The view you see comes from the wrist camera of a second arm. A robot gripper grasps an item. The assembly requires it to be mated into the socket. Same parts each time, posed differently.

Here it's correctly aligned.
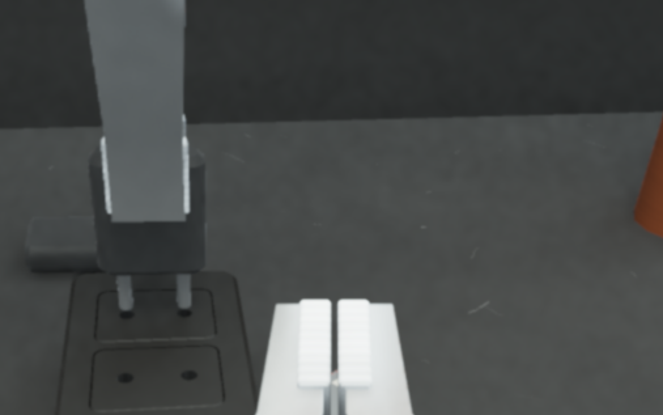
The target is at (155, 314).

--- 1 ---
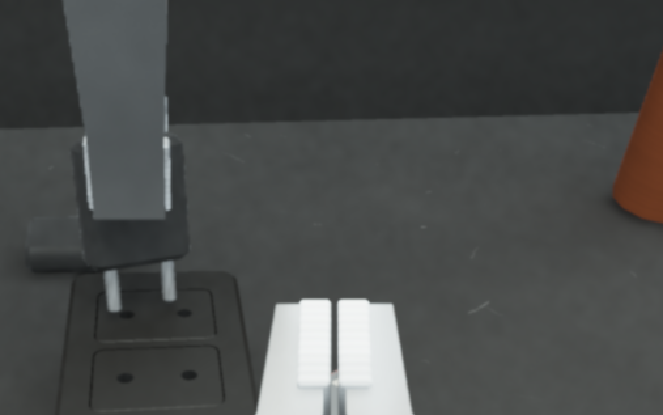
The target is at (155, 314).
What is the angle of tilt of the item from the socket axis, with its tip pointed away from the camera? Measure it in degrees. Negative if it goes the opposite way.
-11
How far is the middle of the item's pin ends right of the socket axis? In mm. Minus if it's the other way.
-4.1
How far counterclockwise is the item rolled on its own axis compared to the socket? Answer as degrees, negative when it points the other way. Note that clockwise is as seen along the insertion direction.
21
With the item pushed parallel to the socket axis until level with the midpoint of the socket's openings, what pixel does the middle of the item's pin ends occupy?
(143, 314)

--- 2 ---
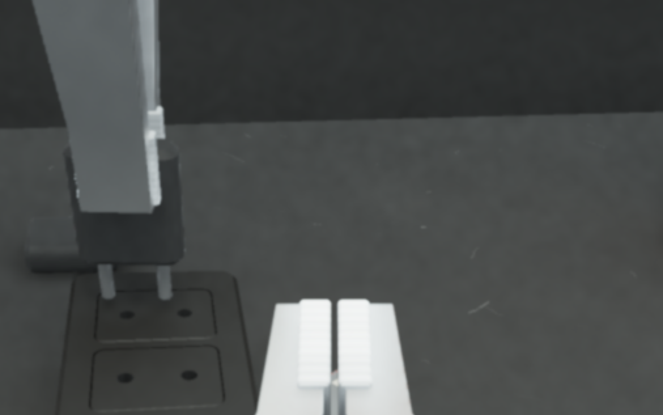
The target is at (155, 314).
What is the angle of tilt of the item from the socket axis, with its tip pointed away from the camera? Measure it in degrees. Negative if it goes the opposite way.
0
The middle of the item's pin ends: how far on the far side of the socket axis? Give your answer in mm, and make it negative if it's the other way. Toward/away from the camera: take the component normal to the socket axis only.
7.6
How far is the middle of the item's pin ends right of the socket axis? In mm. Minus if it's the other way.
-5.8
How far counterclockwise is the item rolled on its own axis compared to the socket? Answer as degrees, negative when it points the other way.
-7
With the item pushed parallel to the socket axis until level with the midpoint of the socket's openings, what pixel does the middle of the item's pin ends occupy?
(137, 302)

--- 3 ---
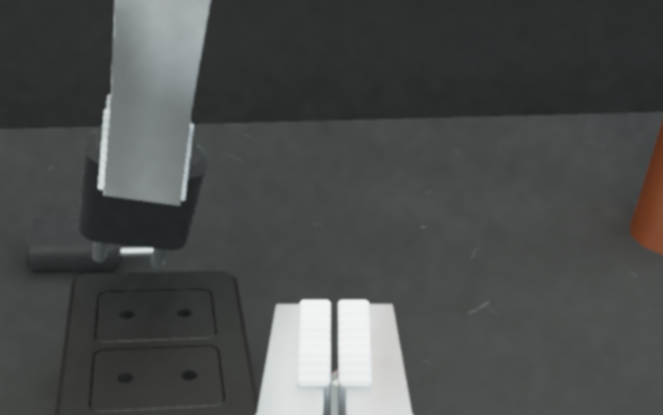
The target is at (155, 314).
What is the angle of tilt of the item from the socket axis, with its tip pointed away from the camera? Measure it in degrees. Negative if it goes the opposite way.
25
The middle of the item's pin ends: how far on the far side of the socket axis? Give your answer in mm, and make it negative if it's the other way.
12.8
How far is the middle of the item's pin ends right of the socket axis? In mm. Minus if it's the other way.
-7.9
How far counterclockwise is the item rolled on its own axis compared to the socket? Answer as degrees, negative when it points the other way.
0
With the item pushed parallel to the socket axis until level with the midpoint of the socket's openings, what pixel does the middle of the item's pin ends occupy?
(130, 295)

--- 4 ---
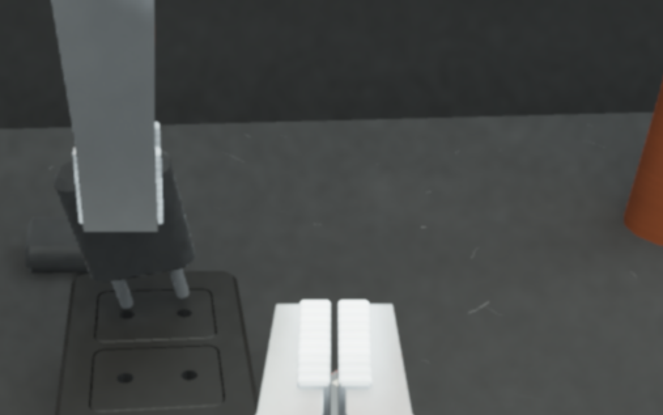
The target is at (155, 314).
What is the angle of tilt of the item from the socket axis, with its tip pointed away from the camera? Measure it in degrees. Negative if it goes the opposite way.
10
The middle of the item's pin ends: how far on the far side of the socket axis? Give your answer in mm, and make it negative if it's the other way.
5.0
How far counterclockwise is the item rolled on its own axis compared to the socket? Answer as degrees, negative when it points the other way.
0
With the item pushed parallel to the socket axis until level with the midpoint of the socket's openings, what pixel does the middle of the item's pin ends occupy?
(155, 306)

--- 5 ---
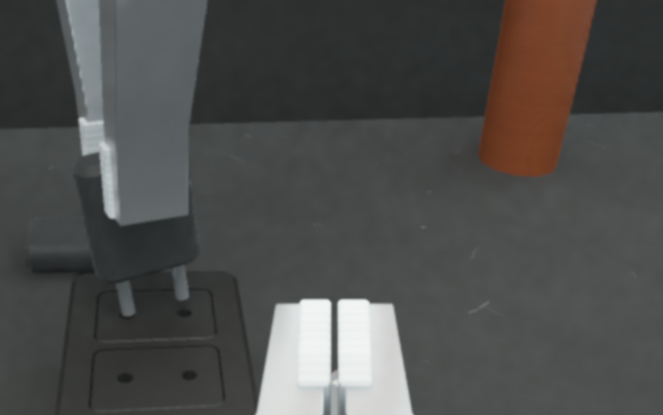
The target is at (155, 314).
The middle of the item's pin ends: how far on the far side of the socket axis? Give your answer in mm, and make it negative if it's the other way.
1.8
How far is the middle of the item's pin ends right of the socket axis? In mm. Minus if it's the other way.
0.2
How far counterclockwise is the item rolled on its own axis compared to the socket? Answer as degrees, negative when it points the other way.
19
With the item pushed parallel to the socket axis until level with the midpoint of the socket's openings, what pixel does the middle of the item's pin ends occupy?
(156, 311)

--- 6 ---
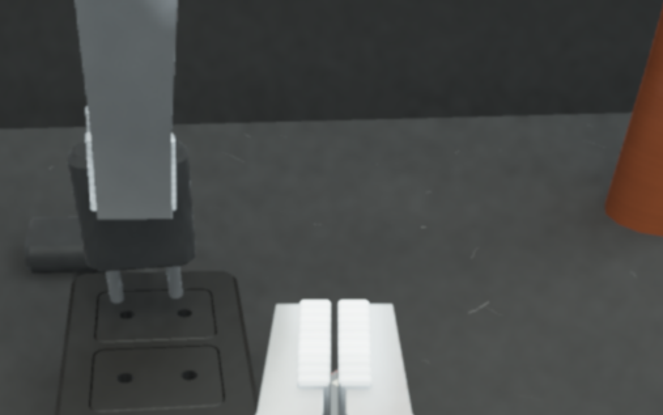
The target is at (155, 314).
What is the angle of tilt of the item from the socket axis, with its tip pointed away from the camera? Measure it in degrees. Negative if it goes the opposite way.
6
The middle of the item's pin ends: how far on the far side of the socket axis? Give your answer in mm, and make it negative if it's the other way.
-0.2
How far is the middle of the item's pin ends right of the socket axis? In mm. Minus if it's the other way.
-2.6
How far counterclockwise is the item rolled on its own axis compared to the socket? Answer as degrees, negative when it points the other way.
1
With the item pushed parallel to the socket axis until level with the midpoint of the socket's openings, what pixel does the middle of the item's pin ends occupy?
(148, 314)

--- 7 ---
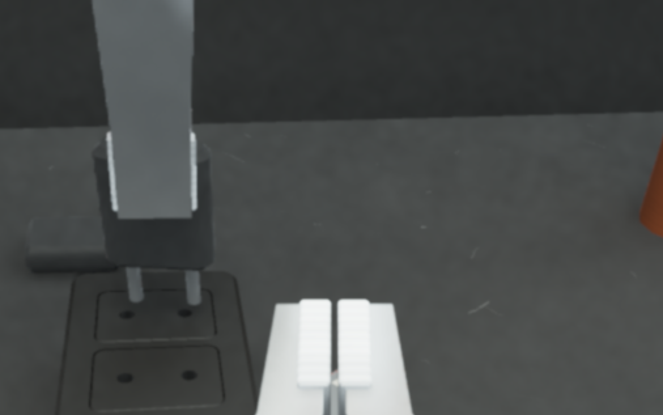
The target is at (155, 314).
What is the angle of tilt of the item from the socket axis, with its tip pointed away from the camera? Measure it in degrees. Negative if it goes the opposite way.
1
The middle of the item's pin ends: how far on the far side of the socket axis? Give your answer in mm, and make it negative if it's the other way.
-1.9
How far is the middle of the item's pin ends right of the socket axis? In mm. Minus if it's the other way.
3.3
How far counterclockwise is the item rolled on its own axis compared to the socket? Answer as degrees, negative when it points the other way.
-11
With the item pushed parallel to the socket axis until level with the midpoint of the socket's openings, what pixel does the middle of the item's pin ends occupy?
(166, 316)
